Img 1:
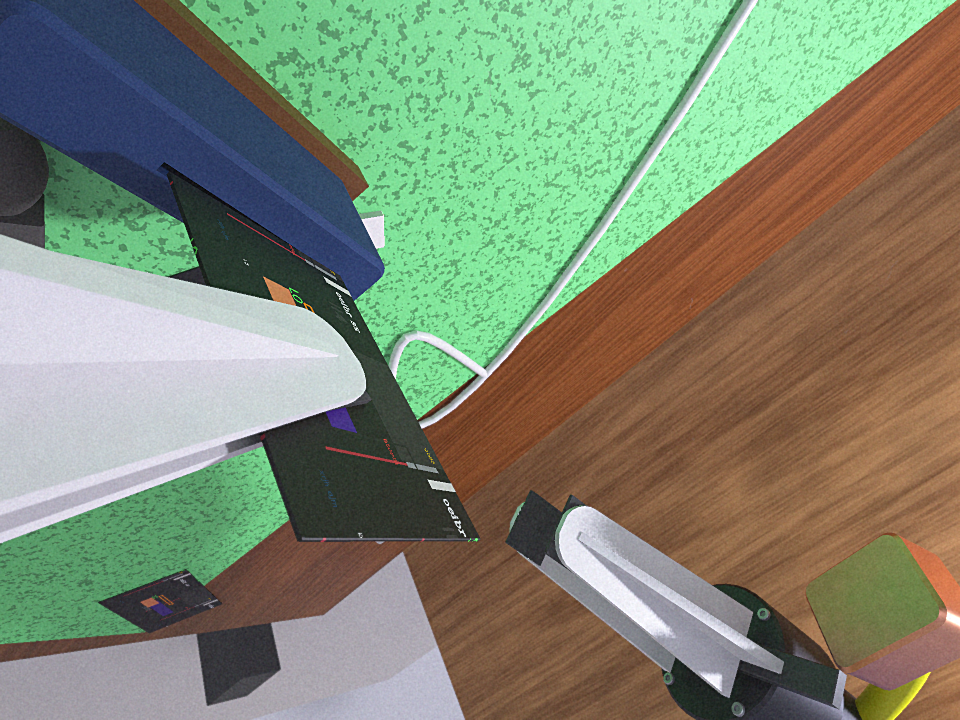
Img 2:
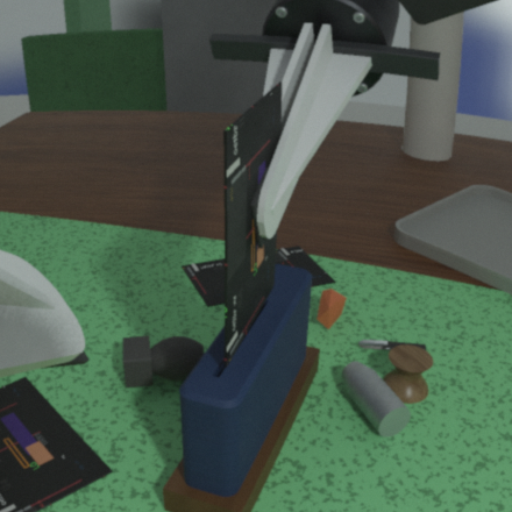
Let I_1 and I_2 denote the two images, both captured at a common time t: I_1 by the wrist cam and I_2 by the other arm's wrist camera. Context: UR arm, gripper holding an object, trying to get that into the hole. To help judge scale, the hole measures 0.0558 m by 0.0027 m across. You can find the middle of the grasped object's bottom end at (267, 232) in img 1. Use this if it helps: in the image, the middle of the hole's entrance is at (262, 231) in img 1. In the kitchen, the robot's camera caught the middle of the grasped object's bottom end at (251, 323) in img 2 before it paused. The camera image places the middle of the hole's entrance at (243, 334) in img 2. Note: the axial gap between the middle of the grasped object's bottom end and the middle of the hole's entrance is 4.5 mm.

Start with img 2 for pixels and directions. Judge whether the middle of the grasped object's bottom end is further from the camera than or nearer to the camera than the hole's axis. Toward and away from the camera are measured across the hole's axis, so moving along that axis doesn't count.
Further

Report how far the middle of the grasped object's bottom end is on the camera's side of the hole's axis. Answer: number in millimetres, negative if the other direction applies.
-1

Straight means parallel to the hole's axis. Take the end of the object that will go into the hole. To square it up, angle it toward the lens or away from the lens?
Toward the lens

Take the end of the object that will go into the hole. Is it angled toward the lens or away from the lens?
Away from the lens
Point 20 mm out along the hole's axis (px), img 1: (279, 283)
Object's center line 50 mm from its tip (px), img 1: (338, 384)
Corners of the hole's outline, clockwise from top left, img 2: (262, 299), (268, 300), (219, 377), (211, 375)
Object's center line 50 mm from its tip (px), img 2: (254, 205)
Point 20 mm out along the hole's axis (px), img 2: (243, 289)
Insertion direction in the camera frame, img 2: [0.05, 0.82, 0.58]
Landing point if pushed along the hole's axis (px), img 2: (251, 333)
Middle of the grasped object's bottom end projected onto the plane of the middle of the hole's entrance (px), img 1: (263, 221)
